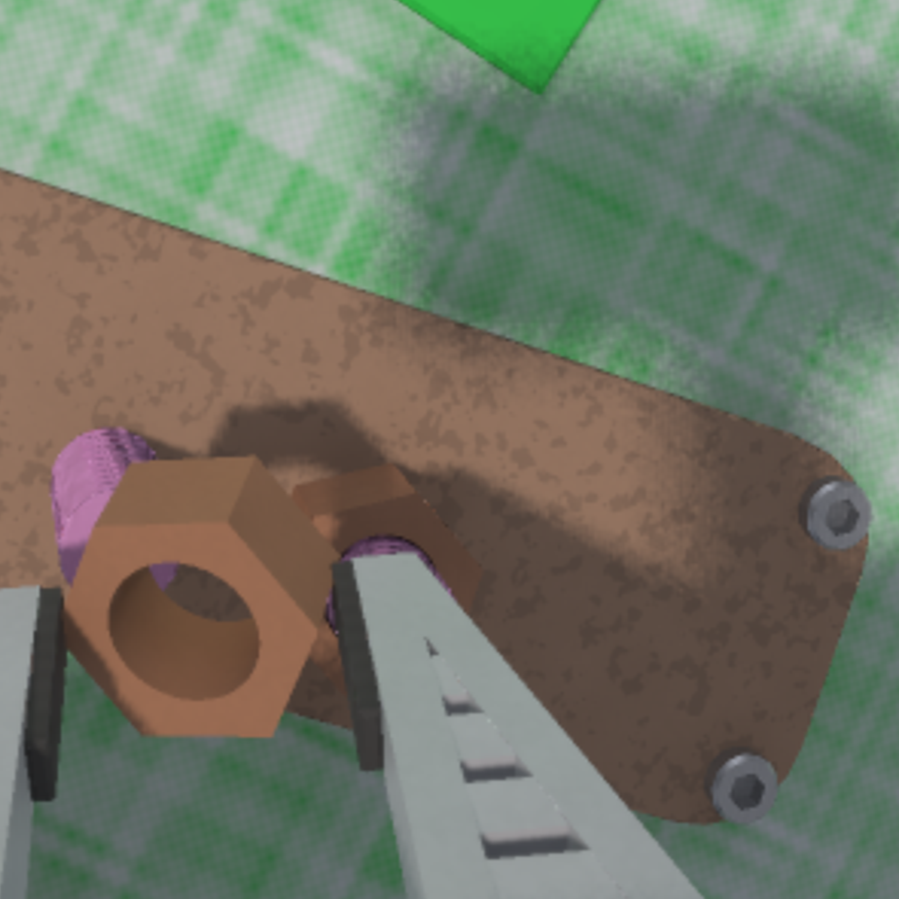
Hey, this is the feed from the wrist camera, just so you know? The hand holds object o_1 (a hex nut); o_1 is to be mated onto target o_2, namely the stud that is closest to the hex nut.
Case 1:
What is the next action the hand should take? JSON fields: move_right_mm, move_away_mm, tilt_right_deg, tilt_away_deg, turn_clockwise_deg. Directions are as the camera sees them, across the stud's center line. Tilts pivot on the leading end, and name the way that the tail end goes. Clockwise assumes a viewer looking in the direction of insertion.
{"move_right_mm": -6.4, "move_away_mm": 1.4, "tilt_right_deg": 26, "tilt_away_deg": -7, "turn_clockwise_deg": 0}
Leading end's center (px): (215, 557)
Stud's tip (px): (121, 549)
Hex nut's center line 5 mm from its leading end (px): (196, 600)
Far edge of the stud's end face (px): (139, 606)
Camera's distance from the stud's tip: 12.5 cm
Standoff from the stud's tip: 11.1 mm
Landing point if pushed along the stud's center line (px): (194, 504)
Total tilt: 27°
